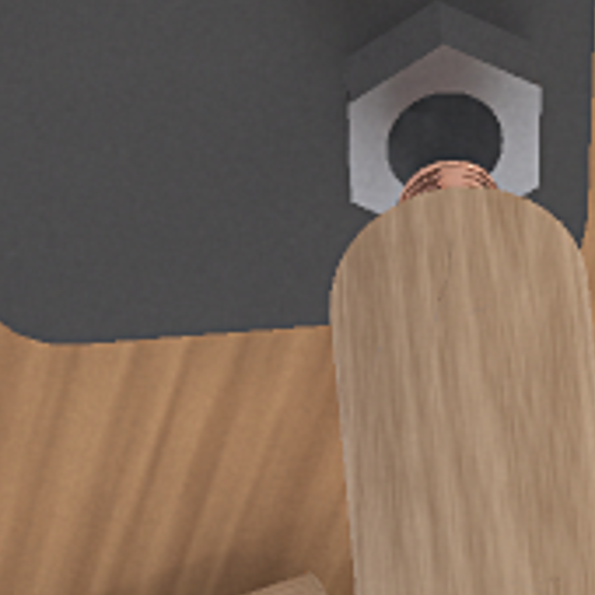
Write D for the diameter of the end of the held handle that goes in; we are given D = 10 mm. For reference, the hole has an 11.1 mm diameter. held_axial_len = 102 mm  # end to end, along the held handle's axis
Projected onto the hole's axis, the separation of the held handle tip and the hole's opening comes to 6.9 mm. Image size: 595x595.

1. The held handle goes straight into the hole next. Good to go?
Not yet. Move the held handle 2 mm nearer to the camera. Then guide it straight in.
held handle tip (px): [449, 205]
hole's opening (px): [444, 145]
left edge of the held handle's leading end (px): [398, 214]
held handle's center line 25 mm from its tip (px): [462, 347]
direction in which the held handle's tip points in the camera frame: [0.08, -0.68, 0.73]
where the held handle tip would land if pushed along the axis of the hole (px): [443, 169]
